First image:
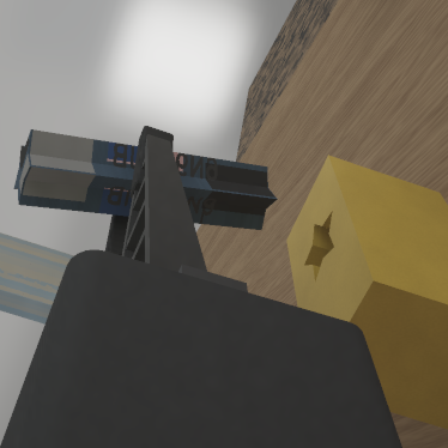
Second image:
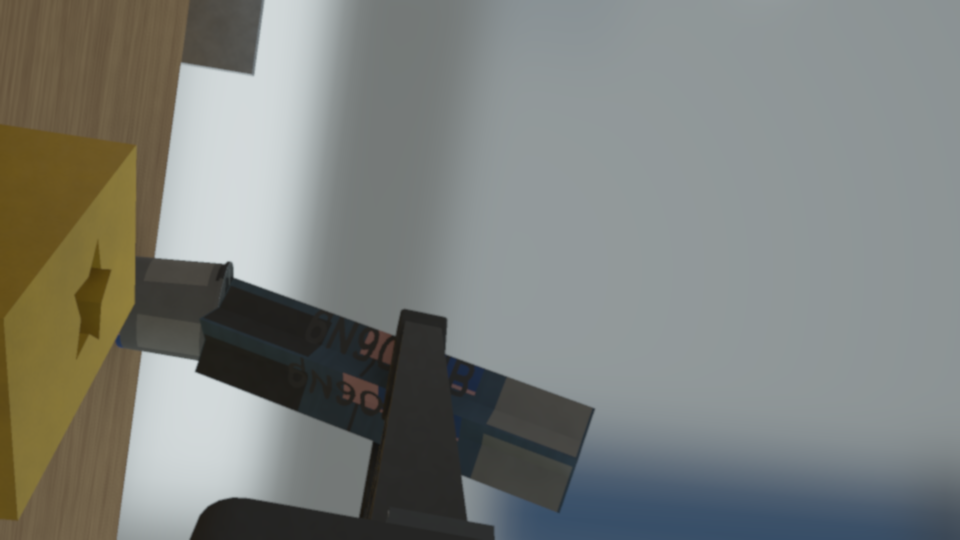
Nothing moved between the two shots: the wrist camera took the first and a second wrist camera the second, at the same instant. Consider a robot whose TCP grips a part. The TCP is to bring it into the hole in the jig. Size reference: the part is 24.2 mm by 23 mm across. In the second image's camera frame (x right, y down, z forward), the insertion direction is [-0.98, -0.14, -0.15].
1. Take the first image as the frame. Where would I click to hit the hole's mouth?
[319, 245]
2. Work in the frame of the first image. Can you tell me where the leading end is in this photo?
[259, 197]
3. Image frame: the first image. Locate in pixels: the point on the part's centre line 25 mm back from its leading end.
[202, 190]
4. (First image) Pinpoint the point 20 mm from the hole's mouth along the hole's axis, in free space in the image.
[271, 229]
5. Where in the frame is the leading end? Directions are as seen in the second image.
[220, 326]
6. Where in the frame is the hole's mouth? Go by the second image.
[92, 300]
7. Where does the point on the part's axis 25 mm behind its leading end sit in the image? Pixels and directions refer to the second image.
[313, 361]
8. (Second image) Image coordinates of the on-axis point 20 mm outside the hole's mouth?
[183, 312]
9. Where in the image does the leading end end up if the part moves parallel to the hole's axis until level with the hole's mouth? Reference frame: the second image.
[102, 311]
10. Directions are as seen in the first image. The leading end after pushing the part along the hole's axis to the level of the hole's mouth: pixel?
[324, 219]
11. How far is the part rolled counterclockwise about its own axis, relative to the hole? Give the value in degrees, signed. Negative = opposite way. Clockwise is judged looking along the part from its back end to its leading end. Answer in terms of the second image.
-1
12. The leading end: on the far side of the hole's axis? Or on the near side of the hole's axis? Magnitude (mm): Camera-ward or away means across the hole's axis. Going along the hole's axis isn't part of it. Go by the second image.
10 mm to the far side
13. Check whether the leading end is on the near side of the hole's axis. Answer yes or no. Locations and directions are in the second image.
No
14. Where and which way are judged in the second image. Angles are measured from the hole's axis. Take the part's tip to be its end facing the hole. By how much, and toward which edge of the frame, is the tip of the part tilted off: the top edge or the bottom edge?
12° toward the top edge
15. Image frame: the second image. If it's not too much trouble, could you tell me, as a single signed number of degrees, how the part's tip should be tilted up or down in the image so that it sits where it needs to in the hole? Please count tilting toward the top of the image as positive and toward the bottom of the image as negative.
-12°
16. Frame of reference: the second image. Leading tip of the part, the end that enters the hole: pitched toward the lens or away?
Away
